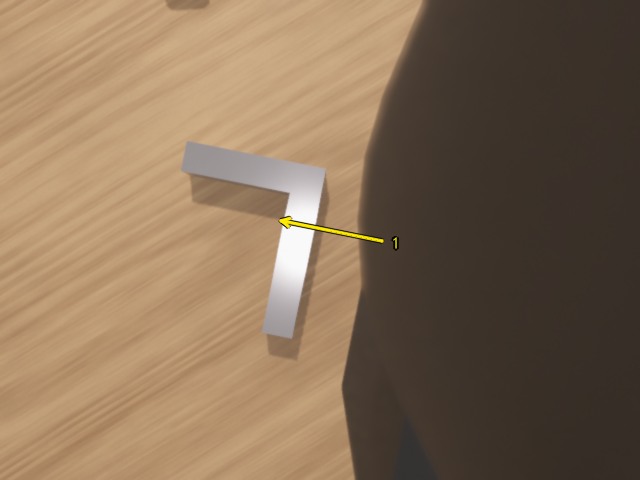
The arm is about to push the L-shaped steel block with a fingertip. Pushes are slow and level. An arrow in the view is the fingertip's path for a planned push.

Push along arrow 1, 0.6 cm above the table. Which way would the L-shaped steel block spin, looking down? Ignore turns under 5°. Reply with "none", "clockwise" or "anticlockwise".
none
